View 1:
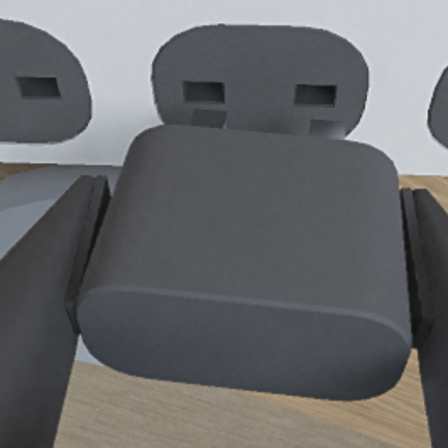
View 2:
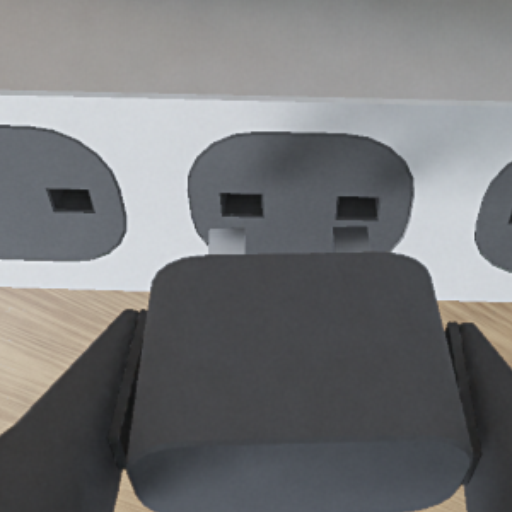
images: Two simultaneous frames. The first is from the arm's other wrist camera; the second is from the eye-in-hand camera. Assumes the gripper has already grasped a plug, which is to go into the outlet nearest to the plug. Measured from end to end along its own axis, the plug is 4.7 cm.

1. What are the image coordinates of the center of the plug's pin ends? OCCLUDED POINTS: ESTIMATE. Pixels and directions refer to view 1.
(268, 121)
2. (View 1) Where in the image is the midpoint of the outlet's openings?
(259, 94)
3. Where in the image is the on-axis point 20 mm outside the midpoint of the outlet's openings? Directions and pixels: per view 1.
(256, 171)
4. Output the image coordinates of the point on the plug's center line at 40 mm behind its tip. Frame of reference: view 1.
(244, 306)
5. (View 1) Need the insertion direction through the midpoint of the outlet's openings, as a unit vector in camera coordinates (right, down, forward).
[0.04, -0.71, 0.70]
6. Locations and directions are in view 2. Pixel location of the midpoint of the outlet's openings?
(300, 207)
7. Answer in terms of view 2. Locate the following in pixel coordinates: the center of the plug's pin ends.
(288, 233)
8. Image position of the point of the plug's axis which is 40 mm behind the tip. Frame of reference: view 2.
(298, 436)
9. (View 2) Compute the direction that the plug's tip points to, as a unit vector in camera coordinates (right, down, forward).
[-0.04, -0.74, 0.67]
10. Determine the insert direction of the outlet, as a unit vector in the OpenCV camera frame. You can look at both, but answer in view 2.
[0.04, -0.71, 0.70]
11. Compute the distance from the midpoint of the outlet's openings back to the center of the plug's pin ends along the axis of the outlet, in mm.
7.3 mm
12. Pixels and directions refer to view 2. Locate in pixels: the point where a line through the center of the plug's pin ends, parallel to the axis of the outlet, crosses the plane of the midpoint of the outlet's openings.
(290, 206)
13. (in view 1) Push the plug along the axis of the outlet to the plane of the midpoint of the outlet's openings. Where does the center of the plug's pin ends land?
(268, 94)
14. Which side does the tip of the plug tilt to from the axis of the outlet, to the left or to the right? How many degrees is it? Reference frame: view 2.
Left, 4 deg
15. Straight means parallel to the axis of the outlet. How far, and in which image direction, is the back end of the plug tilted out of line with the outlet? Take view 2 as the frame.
4° to the right
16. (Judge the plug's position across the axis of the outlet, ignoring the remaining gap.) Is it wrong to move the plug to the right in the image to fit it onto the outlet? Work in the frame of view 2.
No
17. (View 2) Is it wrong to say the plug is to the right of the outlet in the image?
Yes
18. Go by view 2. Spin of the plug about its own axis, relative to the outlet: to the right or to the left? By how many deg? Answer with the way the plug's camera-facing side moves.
Right, 1 deg
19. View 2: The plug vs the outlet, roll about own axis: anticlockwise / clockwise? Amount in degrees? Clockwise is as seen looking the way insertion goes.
Clockwise, 1 deg
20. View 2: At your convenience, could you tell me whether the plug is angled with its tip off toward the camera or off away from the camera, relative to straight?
Toward
